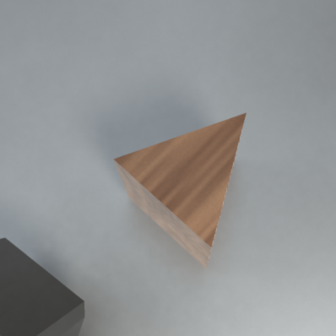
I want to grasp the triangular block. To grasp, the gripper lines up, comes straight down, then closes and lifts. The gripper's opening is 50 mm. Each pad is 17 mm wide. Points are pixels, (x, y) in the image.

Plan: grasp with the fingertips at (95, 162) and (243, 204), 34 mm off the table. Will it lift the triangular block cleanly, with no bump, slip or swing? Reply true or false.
true
